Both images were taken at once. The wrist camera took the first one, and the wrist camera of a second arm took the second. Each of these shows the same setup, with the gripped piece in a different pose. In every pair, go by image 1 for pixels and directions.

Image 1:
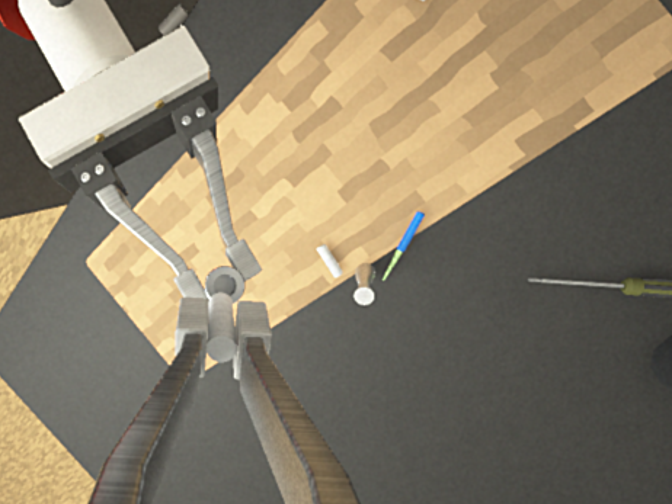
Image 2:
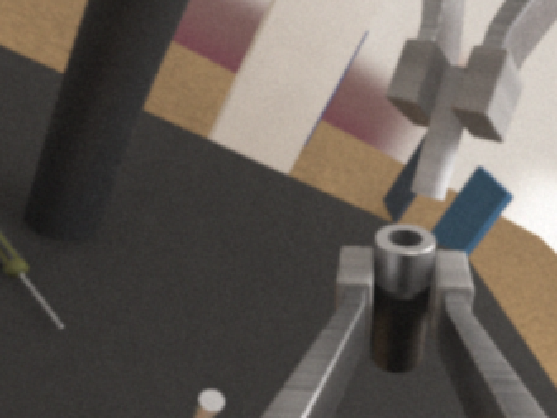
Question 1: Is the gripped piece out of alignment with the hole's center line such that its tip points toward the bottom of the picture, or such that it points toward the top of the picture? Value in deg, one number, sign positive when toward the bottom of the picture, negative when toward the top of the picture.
-20
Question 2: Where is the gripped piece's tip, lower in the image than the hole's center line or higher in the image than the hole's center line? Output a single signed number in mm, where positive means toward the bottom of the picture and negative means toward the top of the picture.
+7
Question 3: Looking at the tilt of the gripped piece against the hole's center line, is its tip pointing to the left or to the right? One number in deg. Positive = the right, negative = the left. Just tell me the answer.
+2
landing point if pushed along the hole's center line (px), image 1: (219, 301)

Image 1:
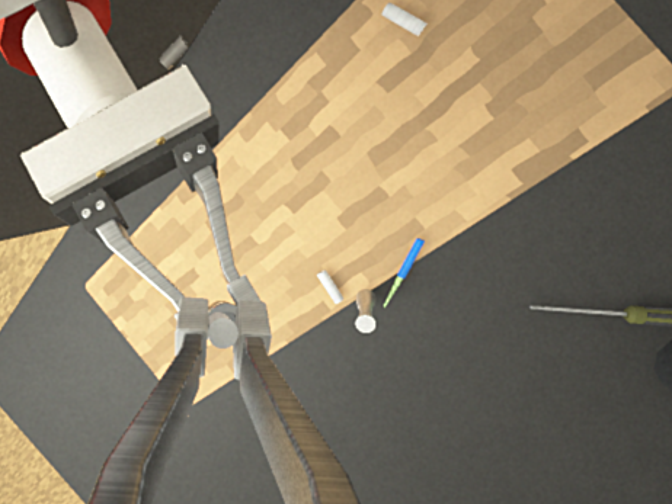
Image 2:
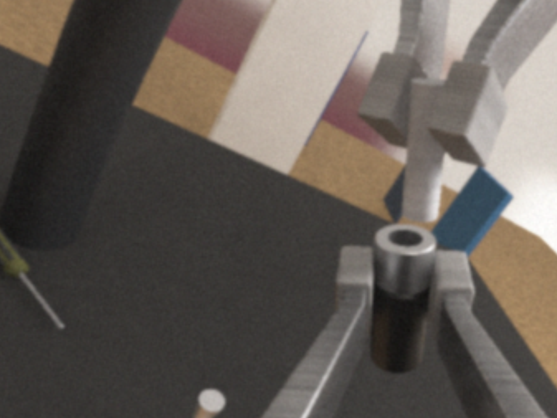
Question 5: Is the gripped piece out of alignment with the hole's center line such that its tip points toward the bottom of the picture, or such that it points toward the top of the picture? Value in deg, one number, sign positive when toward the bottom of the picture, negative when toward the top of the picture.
0
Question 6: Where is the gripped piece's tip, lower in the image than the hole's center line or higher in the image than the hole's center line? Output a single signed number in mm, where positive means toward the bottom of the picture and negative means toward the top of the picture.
0
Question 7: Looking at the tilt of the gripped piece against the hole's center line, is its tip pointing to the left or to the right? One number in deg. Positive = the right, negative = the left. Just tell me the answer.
0
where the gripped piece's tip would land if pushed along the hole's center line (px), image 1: (217, 322)
